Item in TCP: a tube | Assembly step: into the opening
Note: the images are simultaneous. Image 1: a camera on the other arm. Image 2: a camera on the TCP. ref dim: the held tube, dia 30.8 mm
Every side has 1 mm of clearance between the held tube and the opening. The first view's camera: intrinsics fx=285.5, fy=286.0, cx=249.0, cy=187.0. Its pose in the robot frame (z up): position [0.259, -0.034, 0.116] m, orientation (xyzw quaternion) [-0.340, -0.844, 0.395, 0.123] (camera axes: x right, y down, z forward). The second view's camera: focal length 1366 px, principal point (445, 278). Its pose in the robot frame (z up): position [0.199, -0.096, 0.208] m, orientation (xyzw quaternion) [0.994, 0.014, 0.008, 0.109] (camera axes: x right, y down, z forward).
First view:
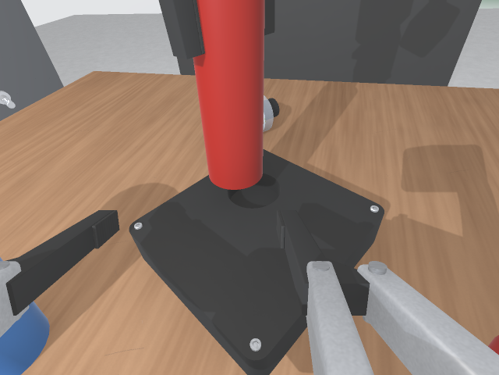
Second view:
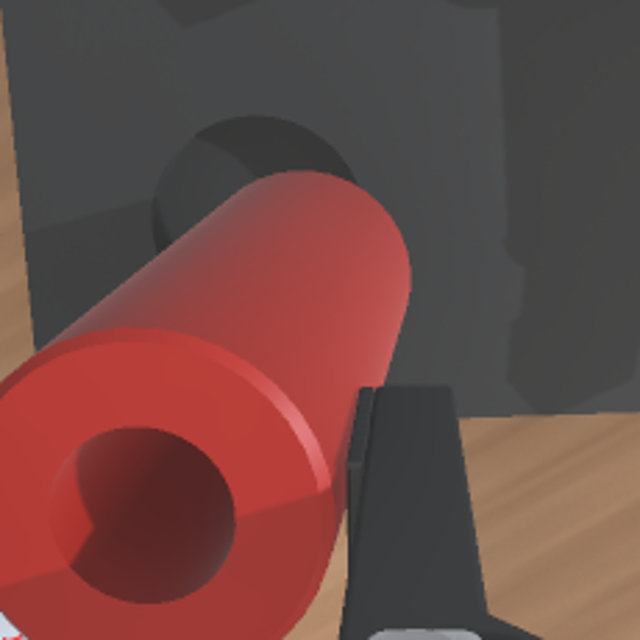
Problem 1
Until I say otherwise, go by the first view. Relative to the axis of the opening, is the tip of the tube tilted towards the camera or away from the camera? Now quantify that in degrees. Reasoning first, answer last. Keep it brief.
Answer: If it were straight, the tube would be seen about 52° from end-on
It's seen about 54° from end-on
Its back end leans 54 - 52 = 2° away from the camera, so its tip points towards the camera
Final answer: Towards, 2 degrees
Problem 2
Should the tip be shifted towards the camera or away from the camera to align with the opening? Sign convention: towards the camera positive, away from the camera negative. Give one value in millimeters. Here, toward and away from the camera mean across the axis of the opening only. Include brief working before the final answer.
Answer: The first view: tip at (235, 172), opening at (253, 189)
The second view: tip at (303, 276), opening at (258, 222)
Let g be the gap along the axis, d the offset away from the first view's camera, and s the offset to the right in the first view
s ≈ -9.6 mm
In the first view it looks 10.1 mm out along the axis: 0.75 g + 0.66 d + 0.02 s = 10.1
In the second view it looks 2.9 mm out along the axis: 0.21 g + 0.97 d - 0.09 s = 2.9
Solving: g = 14.7 mm, d = -1.1 mm
Final answer: -1.1
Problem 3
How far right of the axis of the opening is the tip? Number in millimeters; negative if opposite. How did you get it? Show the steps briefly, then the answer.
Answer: Tip at (235, 172), opening at (253, 189)
Gap along the axis ≈ 14.9 mm
Pushed straight in, it lands at (238, 192)
Its miss has a component of 15.8 px left
Scale that way ≈ 1.64 px/mm
Offset = 15.8 / 1.64 = 9.6 mm
Final answer: -9.6
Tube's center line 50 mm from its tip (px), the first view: (230, 85)
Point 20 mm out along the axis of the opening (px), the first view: (251, 162)
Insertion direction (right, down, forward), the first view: [0.06, 0.75, 0.66]
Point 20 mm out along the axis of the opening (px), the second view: (241, 248)
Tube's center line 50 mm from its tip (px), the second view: (237, 375)
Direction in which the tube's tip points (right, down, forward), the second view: [0.04, -0.22, 0.98]
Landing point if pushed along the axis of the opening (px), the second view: (312, 255)
